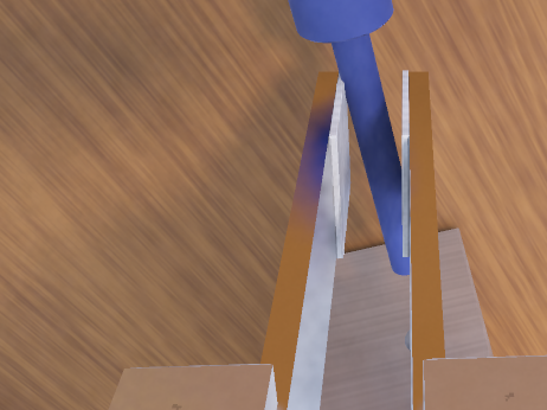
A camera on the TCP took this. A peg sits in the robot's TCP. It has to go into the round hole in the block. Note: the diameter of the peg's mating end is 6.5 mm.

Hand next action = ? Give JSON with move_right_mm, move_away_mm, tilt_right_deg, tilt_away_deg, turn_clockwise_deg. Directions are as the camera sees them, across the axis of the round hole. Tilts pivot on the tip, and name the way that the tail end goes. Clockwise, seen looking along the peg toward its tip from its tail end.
{"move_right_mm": -0.1, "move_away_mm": -2.5, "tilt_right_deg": 1, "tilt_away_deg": -1, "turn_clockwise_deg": 0}
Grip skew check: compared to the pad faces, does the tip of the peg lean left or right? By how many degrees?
11 deg right
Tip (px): (407, 265)
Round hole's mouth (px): (423, 337)
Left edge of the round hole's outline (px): (404, 343)
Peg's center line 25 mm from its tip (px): (382, 164)
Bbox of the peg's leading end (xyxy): [394, 255, 421, 275]
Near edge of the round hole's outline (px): (427, 353)
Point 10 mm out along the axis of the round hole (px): (416, 304)
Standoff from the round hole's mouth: 18.5 mm
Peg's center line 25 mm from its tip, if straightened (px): (385, 166)
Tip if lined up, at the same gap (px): (409, 274)
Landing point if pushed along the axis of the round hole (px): (422, 328)
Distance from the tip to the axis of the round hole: 2.5 mm
